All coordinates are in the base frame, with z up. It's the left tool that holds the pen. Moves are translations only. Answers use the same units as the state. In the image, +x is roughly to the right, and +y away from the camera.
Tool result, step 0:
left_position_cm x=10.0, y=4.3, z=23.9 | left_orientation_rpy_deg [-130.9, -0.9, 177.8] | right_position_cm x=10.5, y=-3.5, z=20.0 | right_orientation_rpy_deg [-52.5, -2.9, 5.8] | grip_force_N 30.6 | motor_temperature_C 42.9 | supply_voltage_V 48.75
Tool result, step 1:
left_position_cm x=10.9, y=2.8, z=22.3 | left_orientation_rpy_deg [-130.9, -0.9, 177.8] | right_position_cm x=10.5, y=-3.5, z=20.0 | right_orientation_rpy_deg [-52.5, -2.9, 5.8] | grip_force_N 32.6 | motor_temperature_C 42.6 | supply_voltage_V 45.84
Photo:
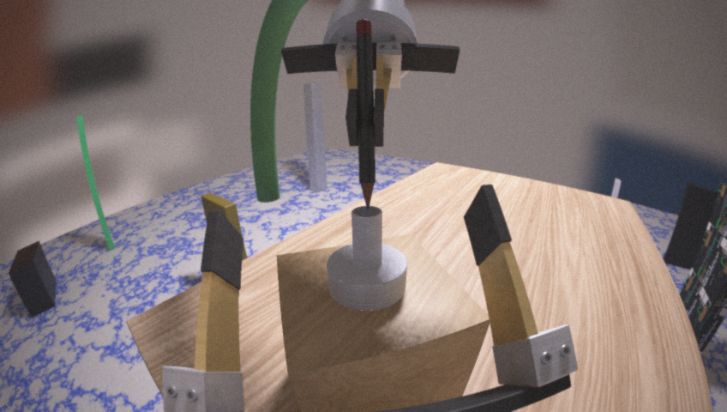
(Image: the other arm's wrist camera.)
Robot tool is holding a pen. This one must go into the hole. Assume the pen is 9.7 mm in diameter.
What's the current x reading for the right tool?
10.5

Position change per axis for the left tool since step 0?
x=0.9, y=-1.5, z=-1.6
